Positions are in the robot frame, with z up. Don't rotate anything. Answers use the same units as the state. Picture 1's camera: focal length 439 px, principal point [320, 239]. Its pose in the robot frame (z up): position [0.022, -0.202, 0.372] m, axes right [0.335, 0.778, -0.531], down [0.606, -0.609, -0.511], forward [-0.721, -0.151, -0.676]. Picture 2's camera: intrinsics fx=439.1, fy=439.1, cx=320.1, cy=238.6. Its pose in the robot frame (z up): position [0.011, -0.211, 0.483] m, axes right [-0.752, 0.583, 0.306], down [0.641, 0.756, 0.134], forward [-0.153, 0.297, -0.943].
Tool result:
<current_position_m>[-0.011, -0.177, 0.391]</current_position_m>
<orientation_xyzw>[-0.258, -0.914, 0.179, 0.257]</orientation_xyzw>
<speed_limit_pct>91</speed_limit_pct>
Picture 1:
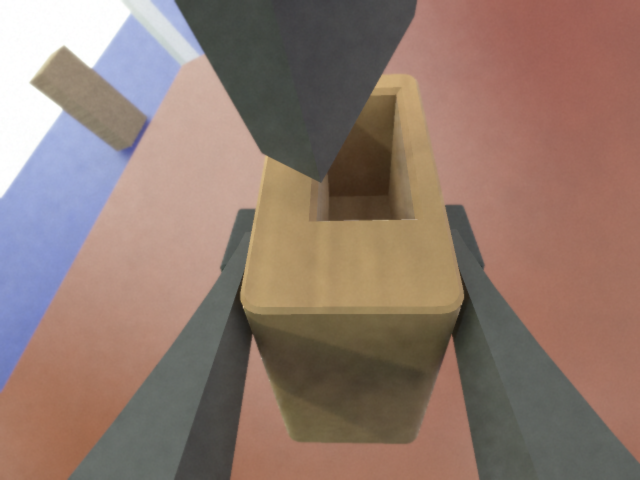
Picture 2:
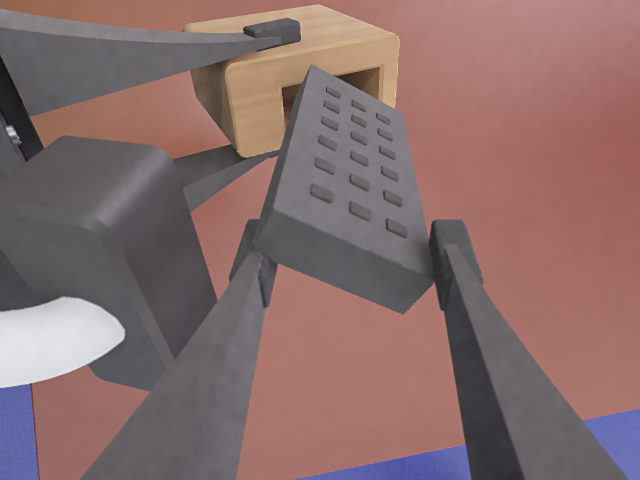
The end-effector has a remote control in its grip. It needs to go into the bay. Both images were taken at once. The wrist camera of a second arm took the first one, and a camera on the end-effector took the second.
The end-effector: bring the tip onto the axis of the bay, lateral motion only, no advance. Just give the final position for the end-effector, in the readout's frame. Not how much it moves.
[-0.011, -0.173, 0.389]
